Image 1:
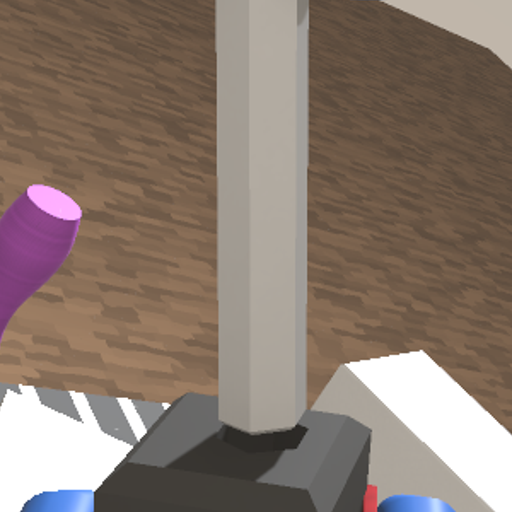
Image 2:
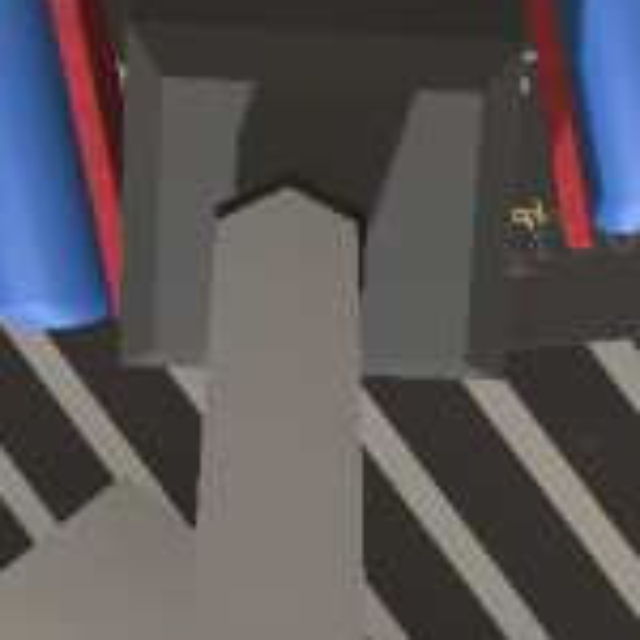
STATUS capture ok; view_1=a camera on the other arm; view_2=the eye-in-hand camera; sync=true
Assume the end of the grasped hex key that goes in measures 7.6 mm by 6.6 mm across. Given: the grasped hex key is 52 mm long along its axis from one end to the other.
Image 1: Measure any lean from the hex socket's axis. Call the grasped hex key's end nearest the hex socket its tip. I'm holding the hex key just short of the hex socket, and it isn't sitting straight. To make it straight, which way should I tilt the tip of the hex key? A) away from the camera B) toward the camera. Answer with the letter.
A

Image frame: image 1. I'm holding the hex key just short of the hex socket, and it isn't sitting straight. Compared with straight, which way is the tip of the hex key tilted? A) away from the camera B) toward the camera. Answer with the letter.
B

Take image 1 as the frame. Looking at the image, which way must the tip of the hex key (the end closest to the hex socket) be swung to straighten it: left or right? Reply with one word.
left

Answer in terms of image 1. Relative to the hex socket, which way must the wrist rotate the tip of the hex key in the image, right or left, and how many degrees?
Left, 3 degrees
